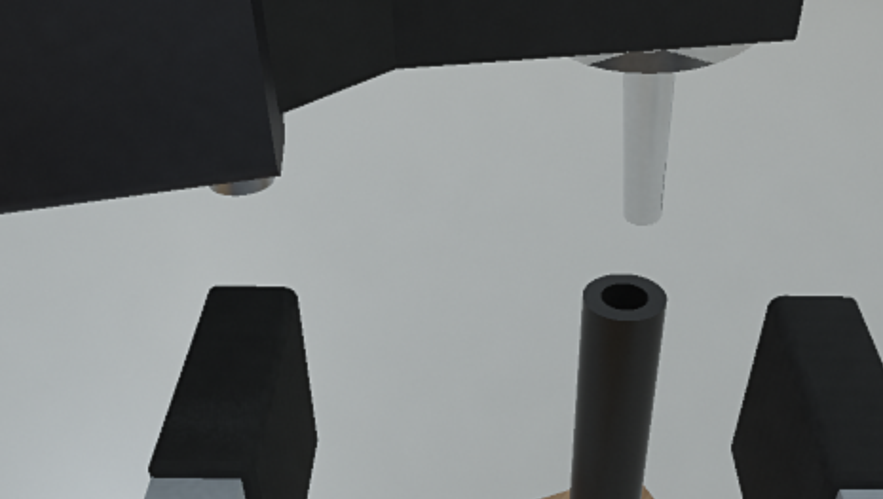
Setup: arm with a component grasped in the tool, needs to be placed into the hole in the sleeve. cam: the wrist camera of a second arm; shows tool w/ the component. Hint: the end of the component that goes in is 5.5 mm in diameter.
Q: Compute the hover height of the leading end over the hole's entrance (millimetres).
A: 15.1
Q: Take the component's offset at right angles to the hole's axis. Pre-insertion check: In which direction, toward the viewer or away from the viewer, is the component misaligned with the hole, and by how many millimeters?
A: Toward the viewer, 5.2 mm
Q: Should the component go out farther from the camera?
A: Yes
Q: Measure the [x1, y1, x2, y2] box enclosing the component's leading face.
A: [623, 201, 661, 225]
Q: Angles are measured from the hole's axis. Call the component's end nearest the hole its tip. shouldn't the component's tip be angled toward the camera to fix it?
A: yes
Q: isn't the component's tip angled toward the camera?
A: no
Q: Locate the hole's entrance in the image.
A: (624, 296)
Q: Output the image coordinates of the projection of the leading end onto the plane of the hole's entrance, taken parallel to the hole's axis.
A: (631, 320)
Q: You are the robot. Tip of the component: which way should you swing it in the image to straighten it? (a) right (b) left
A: b
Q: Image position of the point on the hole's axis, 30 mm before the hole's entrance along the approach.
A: (646, 68)
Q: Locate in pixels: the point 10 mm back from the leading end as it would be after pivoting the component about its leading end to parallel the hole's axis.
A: (651, 132)
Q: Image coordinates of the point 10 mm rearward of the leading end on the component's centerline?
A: (646, 139)
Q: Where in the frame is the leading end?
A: (642, 213)
